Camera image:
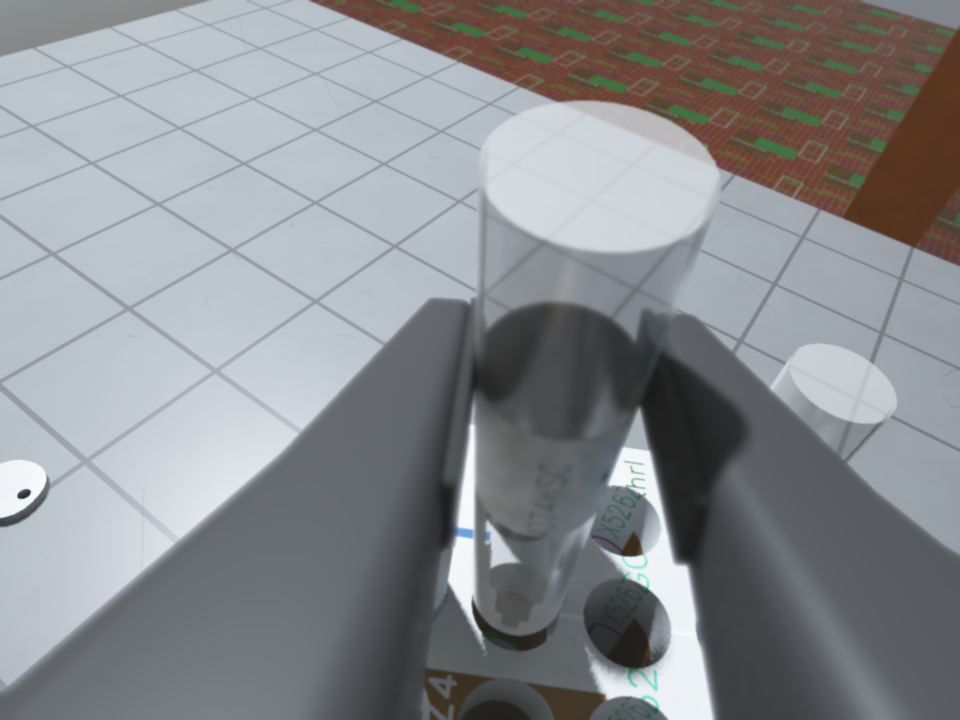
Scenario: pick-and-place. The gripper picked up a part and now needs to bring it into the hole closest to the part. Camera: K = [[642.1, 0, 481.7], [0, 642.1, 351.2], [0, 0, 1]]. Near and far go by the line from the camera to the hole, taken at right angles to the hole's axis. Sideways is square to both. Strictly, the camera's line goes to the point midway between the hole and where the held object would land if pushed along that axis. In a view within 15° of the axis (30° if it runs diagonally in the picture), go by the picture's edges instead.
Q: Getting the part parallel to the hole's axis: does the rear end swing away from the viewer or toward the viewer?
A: Away
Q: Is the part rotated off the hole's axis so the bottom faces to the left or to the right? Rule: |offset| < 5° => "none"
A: none
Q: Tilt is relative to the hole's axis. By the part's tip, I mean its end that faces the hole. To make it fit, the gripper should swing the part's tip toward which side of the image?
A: Left
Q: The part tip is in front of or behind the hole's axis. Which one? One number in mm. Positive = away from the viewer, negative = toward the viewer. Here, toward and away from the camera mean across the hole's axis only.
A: -0.3
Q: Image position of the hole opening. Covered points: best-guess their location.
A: [515, 604]
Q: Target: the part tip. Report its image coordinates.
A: [517, 588]
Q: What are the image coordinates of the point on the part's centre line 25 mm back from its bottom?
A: [525, 546]
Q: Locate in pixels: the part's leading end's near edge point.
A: [503, 628]
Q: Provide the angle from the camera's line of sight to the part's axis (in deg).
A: 18
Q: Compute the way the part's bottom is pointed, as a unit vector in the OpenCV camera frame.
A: [-0.02, 0.61, 0.79]
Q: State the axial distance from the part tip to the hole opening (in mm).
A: 9.0
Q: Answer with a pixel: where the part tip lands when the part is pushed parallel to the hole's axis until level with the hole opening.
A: [511, 604]
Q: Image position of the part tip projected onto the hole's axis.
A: [521, 588]
